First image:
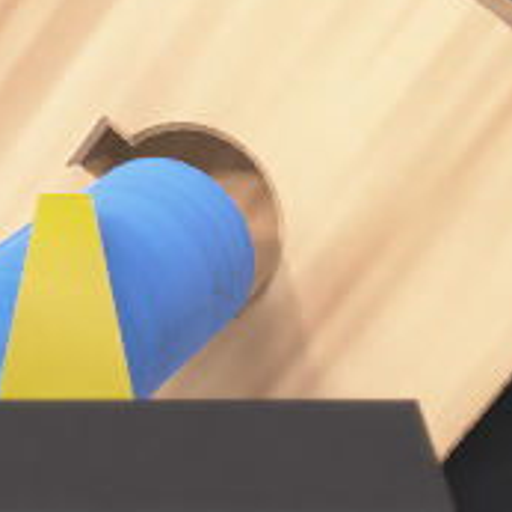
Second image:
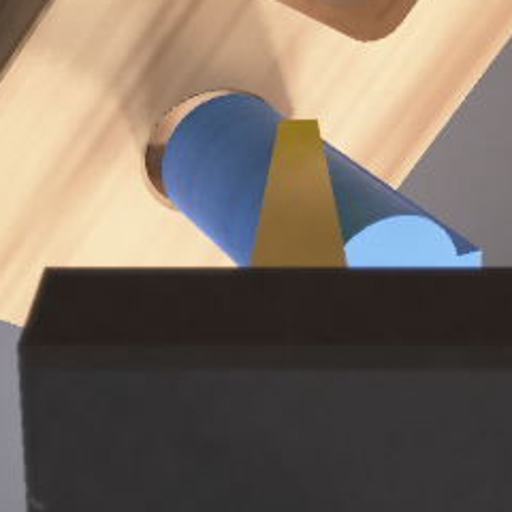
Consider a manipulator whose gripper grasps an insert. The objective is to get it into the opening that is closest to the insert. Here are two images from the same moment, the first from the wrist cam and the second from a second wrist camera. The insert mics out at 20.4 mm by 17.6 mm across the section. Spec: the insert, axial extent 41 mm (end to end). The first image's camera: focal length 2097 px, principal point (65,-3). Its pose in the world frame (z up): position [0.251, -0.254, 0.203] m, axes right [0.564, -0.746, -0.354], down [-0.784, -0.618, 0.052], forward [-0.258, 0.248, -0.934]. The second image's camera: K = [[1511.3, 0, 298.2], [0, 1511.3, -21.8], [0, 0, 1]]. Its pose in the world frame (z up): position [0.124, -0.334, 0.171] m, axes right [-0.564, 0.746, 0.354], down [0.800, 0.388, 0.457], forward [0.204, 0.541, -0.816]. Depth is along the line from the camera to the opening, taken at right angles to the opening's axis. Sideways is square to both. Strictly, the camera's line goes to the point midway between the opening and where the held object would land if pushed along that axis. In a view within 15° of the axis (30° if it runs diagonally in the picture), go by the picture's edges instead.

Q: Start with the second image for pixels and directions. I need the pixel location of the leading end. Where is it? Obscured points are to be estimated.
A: (225,158)
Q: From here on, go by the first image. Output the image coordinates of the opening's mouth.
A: (184,225)
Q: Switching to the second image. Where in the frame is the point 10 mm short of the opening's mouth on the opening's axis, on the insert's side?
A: (237,196)
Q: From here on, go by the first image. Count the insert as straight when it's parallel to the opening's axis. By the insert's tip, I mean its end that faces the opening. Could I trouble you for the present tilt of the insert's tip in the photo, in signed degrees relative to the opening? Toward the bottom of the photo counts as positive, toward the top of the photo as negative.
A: -6°
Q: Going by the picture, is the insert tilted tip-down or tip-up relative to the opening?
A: tip-up
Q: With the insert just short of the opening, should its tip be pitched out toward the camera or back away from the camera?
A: Back away from the camera
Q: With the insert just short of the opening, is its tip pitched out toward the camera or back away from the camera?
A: Out toward the camera
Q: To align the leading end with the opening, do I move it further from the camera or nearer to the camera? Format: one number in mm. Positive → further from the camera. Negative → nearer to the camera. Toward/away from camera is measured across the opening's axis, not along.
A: -1.1
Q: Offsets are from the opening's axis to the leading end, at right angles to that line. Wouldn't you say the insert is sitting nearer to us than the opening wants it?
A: No
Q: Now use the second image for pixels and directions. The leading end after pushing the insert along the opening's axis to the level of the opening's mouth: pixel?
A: (215,142)
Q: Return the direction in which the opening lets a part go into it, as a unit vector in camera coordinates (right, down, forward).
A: [-0.35, -0.46, 0.82]
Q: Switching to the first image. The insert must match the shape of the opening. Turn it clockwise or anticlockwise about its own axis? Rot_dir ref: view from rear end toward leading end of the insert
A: Clockwise
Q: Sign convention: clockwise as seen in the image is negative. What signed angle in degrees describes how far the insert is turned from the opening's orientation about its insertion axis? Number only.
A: 32
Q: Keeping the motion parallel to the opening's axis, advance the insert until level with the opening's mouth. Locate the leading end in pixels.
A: (179,241)
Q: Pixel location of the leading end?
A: (167,248)
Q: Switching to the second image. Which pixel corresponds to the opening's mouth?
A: (212,152)
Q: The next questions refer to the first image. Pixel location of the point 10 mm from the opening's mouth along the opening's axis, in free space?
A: (150,243)
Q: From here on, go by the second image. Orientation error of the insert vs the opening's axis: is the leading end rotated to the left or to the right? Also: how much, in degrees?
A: Left, 11°
